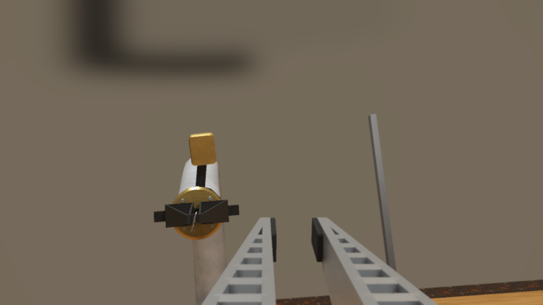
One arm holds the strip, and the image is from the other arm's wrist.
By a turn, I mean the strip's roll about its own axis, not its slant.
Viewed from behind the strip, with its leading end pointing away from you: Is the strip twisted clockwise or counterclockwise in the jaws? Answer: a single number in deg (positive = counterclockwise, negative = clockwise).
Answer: 16
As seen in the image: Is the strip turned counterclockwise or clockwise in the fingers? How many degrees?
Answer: 16° clockwise
